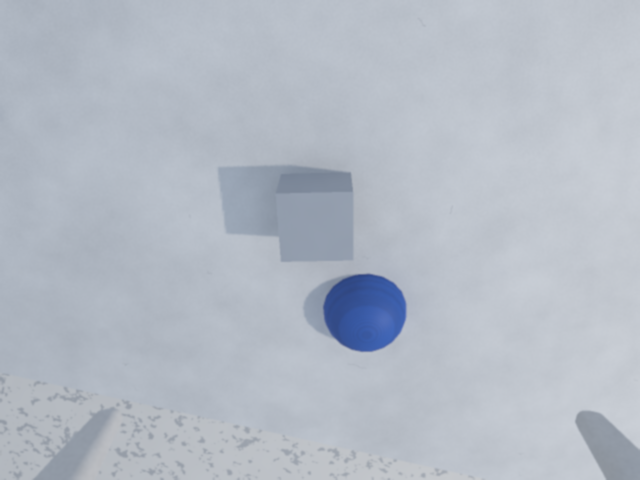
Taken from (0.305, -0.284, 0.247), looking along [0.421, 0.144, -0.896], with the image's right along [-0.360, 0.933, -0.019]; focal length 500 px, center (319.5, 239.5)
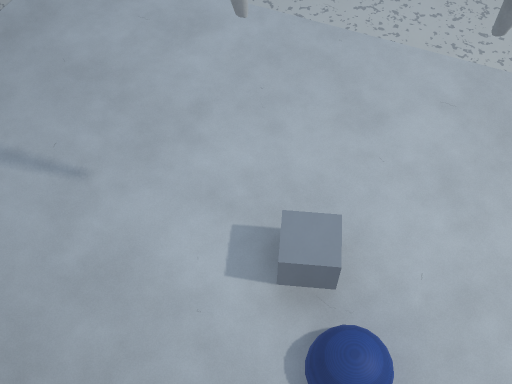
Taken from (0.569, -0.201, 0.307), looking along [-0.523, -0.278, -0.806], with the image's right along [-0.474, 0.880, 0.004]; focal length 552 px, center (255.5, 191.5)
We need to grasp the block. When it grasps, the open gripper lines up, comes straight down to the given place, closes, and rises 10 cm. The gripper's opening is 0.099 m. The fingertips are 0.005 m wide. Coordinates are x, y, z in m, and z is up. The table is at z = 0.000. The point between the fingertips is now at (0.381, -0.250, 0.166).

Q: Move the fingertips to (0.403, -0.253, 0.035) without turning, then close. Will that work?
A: No.
